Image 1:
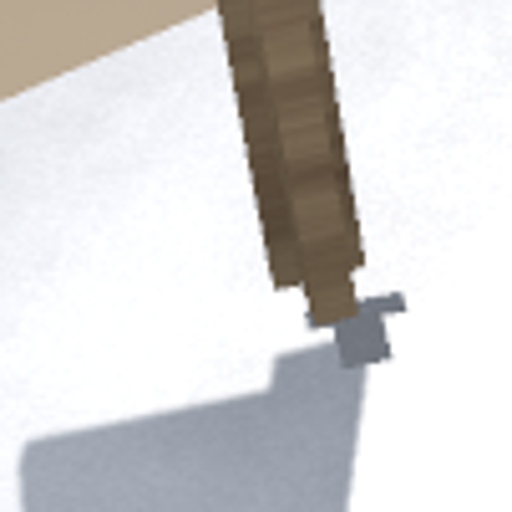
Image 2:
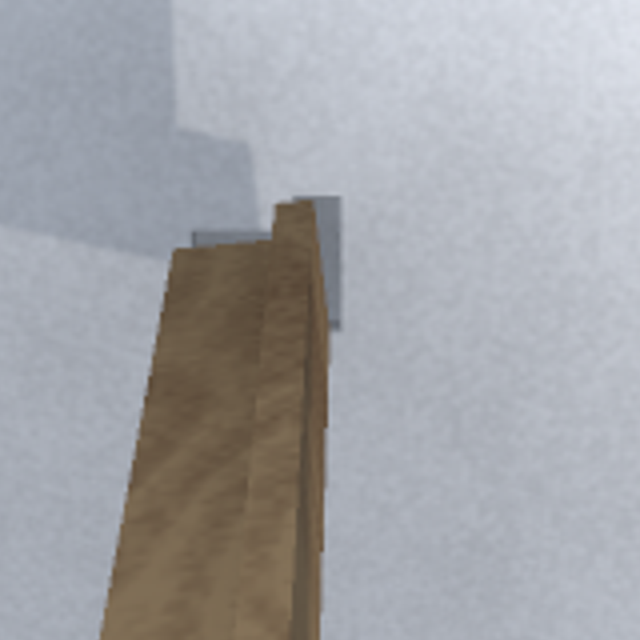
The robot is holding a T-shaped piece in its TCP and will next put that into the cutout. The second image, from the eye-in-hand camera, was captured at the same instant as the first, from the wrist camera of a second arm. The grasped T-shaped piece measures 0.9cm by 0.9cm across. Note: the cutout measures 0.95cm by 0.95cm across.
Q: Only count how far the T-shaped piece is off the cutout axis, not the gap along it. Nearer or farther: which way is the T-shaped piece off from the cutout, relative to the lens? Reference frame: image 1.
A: Nearer
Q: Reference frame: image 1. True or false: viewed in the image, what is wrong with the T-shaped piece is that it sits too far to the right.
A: False
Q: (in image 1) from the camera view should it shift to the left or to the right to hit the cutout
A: to the right
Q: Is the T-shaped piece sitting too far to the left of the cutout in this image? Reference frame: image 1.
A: Yes
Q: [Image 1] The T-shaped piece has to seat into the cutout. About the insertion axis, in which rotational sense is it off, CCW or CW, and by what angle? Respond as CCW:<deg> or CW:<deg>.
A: CCW:6.1
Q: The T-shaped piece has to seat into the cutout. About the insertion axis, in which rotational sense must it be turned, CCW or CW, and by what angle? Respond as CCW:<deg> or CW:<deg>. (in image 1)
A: CW:6.1
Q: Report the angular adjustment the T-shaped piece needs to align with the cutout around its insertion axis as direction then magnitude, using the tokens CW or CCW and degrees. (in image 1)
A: CW 6.1
